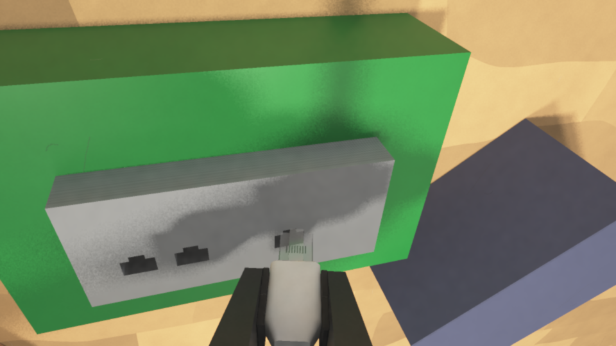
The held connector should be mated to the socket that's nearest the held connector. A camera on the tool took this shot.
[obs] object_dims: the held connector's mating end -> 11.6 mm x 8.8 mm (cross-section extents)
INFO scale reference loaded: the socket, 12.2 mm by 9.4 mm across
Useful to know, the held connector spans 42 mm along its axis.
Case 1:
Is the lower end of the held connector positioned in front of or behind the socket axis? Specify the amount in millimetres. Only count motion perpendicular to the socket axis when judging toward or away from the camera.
In front, 9.9 mm

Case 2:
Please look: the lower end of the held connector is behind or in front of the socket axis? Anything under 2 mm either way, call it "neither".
In front

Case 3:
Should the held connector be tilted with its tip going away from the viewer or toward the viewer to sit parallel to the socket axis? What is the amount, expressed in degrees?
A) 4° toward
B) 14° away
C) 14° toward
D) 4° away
A

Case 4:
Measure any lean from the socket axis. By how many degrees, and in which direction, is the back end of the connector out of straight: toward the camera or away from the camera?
4°, toward the camera
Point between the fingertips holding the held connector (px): [294, 282]
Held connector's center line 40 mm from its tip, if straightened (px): [332, 337]
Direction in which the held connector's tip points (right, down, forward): [0.02, -0.61, 0.79]

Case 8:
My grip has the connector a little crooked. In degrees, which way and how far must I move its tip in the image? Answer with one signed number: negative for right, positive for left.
16°

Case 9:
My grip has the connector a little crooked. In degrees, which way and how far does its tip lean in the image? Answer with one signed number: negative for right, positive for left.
-16°
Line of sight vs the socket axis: 49°
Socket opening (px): [289, 239]
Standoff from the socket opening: 9.4 mm
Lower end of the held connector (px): [296, 238]

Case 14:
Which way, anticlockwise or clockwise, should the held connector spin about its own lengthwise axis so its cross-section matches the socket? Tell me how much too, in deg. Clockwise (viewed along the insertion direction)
0°
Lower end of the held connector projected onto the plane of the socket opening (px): [290, 221]
